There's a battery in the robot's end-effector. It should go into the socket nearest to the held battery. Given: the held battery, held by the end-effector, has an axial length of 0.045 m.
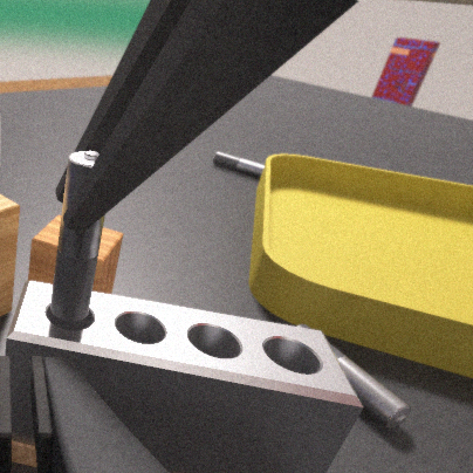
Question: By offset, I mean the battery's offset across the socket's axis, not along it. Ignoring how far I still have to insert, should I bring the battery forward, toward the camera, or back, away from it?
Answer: I should bring it back.
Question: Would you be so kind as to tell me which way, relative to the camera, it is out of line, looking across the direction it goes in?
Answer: Toward the camera
